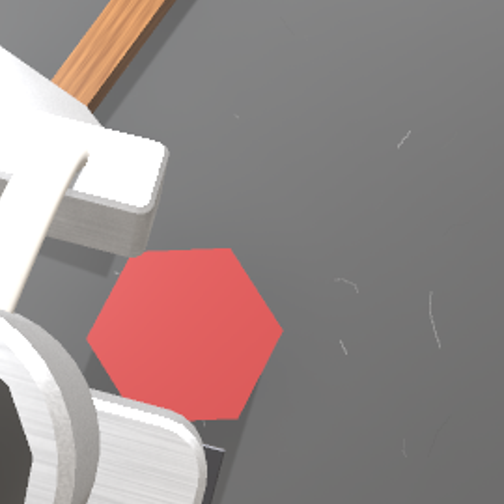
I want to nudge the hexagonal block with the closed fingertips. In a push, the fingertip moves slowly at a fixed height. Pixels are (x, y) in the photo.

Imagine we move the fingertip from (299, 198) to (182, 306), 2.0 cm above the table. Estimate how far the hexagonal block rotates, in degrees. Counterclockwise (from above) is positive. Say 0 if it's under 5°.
21
